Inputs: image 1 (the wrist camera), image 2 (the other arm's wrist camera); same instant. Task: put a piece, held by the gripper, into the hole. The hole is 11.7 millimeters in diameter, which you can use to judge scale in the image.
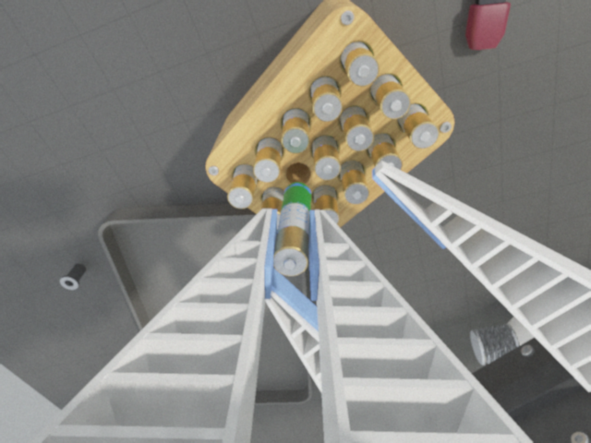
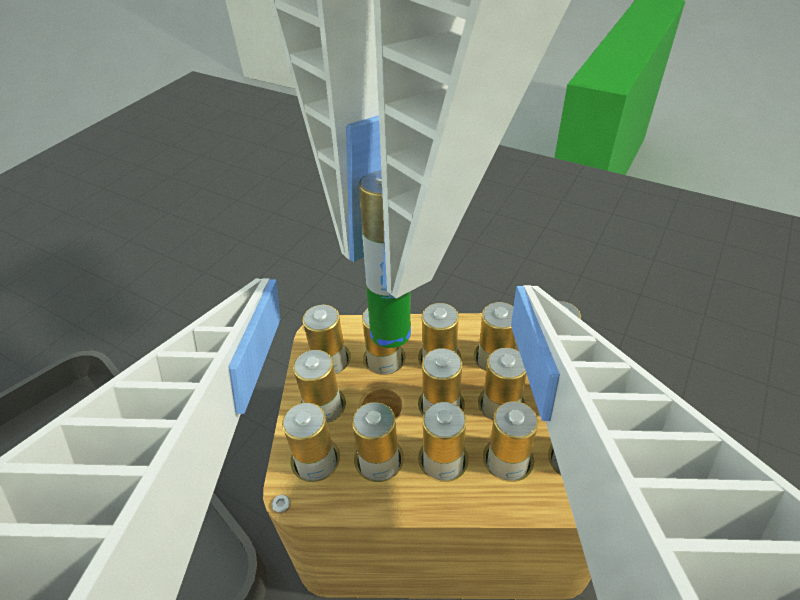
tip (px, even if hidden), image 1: (297, 194)
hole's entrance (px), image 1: (298, 175)
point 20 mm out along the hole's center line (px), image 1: (298, 197)
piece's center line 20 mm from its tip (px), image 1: (294, 220)
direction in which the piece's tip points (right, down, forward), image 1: [0.06, -0.51, 0.86]
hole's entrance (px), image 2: (381, 404)
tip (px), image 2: (390, 334)
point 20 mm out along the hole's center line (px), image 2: (376, 360)
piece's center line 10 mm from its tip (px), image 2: (389, 305)
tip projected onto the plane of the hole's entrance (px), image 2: (395, 393)
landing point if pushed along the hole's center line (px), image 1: (298, 164)
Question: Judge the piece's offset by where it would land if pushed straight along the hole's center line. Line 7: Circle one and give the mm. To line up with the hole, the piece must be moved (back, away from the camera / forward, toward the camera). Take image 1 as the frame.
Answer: Back, away from the camera, 5 mm
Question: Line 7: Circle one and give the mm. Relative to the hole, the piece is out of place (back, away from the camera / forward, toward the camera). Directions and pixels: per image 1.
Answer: Forward, toward the camera, 5 mm
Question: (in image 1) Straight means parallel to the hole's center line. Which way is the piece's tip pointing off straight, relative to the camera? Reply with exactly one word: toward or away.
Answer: away
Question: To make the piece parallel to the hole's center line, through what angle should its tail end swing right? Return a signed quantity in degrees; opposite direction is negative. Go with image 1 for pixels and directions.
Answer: 3
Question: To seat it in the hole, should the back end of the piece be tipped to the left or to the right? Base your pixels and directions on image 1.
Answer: right
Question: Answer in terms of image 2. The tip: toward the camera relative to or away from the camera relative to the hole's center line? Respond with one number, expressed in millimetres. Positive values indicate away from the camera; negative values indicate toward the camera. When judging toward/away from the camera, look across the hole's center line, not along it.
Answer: 3
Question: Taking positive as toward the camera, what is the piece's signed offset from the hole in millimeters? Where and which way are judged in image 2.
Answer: -3 mm
